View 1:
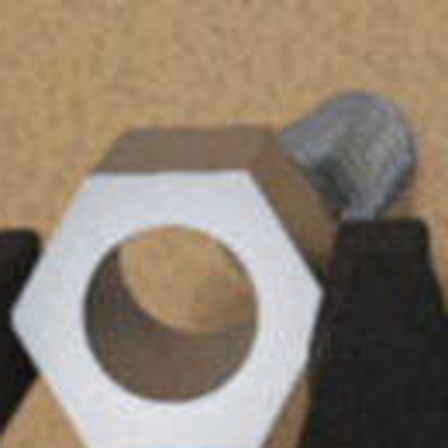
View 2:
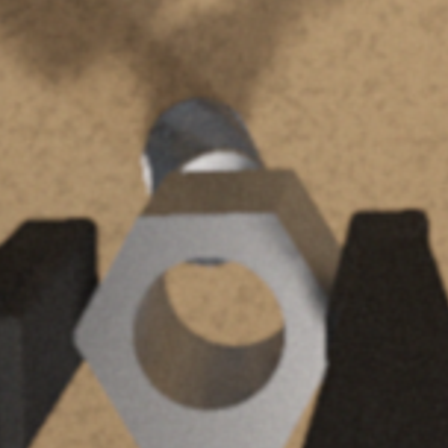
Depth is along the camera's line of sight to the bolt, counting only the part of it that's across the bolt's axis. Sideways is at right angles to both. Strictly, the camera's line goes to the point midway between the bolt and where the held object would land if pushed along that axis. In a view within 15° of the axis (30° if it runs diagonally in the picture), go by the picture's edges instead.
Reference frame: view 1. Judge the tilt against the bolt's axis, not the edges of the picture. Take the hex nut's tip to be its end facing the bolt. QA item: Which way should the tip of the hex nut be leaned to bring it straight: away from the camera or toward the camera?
The tip should be leaned 15.8° toward the camera.
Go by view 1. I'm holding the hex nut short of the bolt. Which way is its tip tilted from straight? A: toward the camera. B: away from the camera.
B
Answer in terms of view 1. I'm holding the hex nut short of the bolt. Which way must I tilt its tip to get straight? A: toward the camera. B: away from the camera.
A
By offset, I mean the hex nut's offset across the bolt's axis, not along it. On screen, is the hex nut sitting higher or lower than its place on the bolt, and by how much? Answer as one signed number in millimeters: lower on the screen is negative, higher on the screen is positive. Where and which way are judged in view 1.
+2.0 mm
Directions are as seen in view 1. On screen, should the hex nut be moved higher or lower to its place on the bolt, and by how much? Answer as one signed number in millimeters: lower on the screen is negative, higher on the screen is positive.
-2.0 mm
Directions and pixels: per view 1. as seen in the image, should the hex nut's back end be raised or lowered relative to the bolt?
it should be raised.
